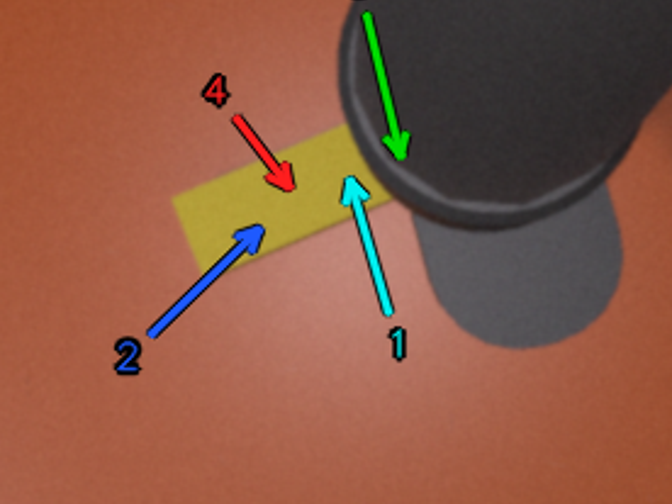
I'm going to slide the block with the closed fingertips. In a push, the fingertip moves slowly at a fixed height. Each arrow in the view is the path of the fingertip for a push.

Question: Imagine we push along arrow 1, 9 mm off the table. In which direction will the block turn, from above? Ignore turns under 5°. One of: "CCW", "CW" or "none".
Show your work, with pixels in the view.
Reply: The push goes from [388, 312] to [350, 180].
In the view, it goes mostly up.
The center of mass is at [294, 195].
The push's line passes right of the center of mass.
Pushing up, right of the center of mass, turns it counterclockwise.
Answer: CCW
